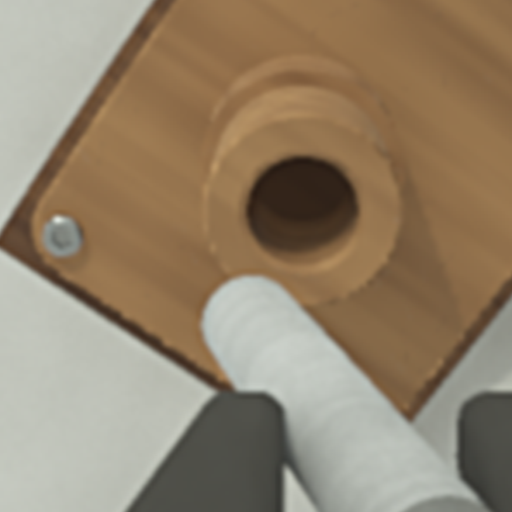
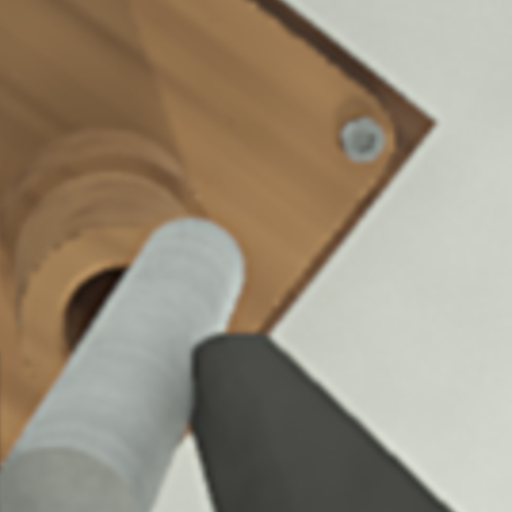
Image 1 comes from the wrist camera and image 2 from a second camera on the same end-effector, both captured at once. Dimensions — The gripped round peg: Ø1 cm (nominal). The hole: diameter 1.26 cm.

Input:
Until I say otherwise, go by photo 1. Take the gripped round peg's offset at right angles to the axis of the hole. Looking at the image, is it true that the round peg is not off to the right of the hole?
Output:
Yes
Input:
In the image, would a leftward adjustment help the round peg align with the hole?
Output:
No
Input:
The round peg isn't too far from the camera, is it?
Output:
Yes, it is.
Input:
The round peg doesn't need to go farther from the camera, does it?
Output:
No, it doesn't.
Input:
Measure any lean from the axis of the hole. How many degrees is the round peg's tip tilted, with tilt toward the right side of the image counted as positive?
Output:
-15°
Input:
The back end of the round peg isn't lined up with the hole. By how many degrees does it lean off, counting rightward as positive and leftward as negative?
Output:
+15°
